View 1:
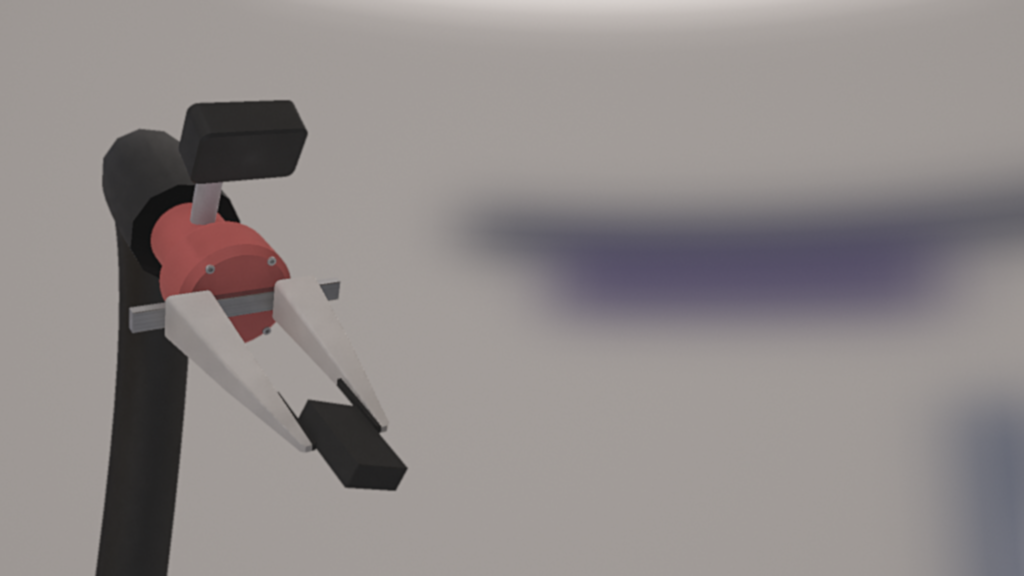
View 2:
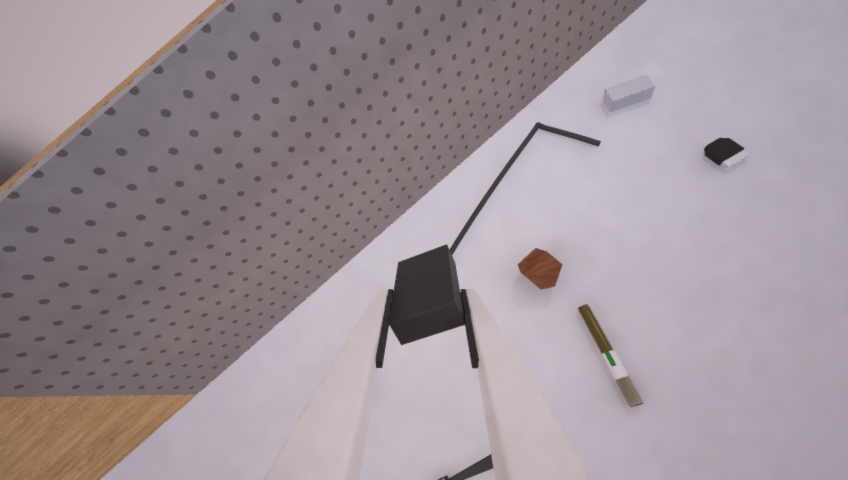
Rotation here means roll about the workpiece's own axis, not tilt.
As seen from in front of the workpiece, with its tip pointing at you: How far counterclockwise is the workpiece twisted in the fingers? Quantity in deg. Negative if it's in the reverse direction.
-23
